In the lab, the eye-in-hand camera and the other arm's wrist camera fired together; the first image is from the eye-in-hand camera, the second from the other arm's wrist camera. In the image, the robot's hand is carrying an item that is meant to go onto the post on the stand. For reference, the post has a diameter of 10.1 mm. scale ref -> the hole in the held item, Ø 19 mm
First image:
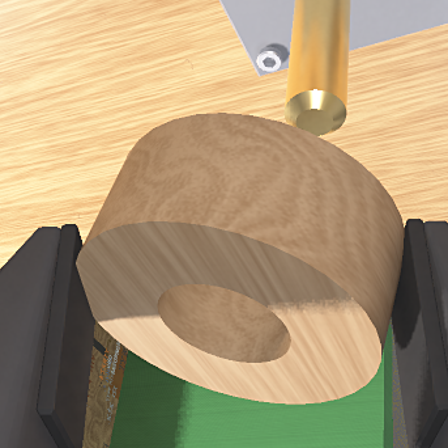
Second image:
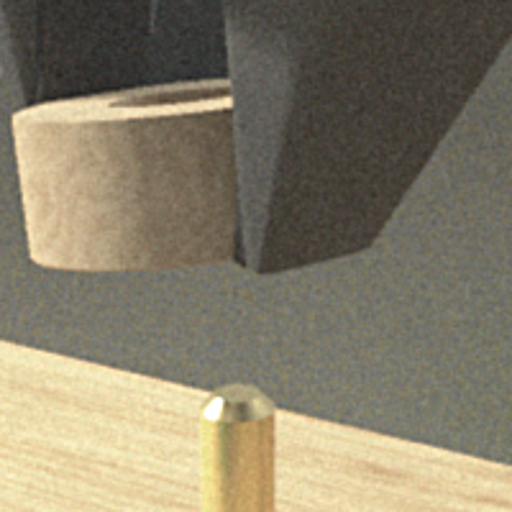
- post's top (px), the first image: (314, 122)
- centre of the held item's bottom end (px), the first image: (259, 223)
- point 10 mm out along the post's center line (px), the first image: (311, 170)
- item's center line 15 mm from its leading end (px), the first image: (230, 305)
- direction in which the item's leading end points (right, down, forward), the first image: [0.29, -0.82, 0.50]
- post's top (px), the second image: (237, 393)
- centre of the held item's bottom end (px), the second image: (196, 237)
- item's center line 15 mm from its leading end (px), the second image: (183, 123)
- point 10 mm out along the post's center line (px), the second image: (236, 322)
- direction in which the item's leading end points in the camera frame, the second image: [0.10, 0.97, 0.21]
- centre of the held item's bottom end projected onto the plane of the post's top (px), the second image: (198, 378)
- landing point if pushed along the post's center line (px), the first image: (270, 125)
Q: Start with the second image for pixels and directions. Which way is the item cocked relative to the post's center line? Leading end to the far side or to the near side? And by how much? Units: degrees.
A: near side, 9°
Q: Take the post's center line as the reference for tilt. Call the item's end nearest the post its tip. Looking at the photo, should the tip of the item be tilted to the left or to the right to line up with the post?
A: To the left.
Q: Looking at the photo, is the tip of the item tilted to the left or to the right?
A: To the right.
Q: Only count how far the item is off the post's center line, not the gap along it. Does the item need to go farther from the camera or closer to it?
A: Closer to the camera, by 5.1 mm.
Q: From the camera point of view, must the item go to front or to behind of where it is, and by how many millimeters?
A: To front, 5.1 mm
